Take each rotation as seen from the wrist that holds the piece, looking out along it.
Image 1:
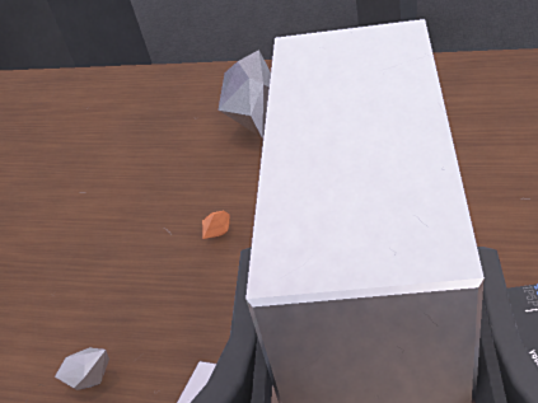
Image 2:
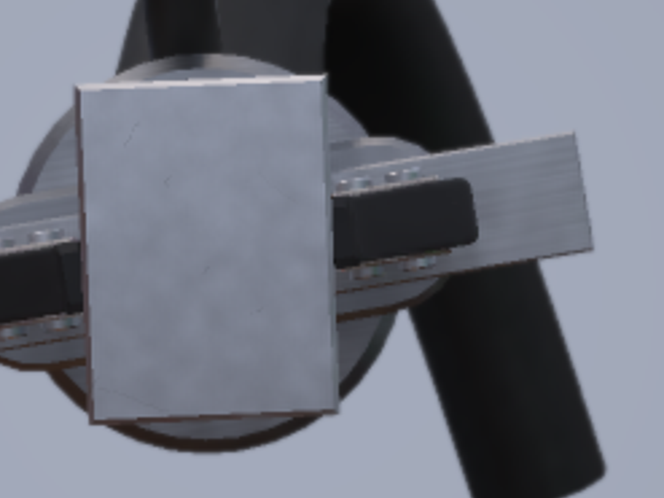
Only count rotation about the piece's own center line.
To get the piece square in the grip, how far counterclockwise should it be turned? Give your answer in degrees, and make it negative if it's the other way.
-7

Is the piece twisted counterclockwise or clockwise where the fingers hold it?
counterclockwise
